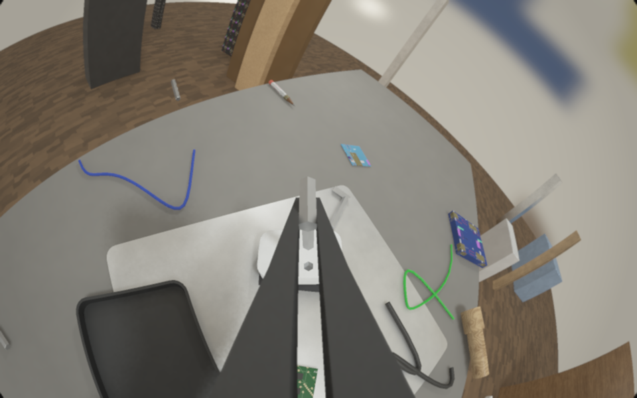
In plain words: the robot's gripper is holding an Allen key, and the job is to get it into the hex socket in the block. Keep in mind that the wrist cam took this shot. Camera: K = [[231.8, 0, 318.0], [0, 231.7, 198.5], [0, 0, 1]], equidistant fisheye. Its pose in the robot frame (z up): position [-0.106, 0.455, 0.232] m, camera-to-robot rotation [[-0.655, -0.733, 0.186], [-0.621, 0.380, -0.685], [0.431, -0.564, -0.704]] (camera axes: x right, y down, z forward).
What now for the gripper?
It's lined up and straight, so push it straight in.
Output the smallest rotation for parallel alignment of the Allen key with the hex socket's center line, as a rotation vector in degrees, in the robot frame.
[0, 0, 0]
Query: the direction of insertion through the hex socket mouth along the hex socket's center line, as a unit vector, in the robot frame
[-0.28, -0.29, -0.92]
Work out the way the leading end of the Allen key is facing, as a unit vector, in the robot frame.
[-0.28, -0.29, -0.92]
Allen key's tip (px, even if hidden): (308, 245)
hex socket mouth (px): (308, 266)
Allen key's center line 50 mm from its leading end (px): (307, 201)
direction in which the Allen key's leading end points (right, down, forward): [-0.03, 0.61, 0.79]
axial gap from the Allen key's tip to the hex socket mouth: 40 mm
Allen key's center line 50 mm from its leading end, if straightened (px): (307, 201)
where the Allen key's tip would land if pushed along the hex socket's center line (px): (308, 266)
